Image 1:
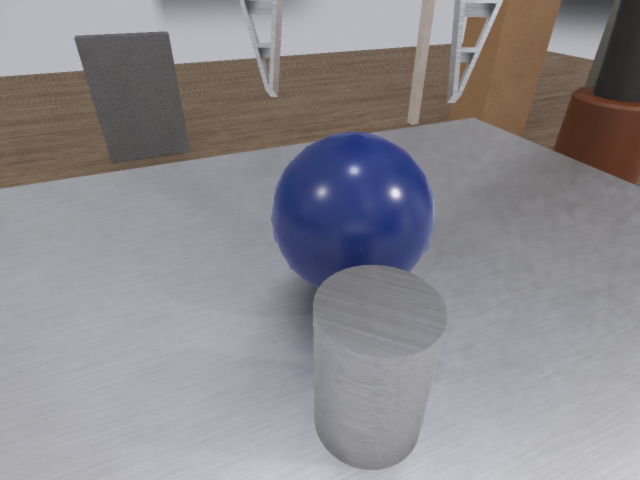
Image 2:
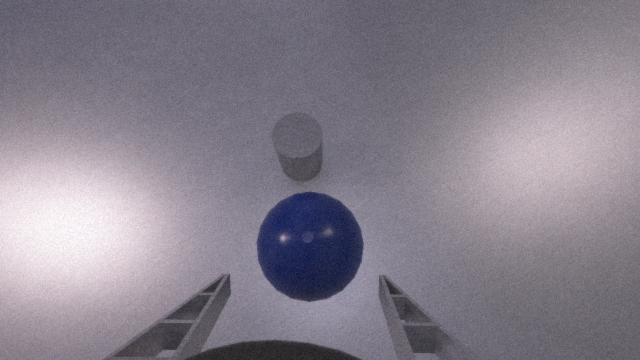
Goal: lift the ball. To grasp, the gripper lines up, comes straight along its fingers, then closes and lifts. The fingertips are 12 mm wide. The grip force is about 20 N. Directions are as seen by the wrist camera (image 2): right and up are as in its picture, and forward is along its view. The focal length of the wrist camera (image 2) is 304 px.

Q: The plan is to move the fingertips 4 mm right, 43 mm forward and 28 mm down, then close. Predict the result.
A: A finger catches its edge, and pushes it aside.

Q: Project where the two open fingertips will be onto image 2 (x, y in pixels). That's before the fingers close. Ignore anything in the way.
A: (255, 303) and (372, 304)

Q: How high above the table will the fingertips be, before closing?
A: 34 mm
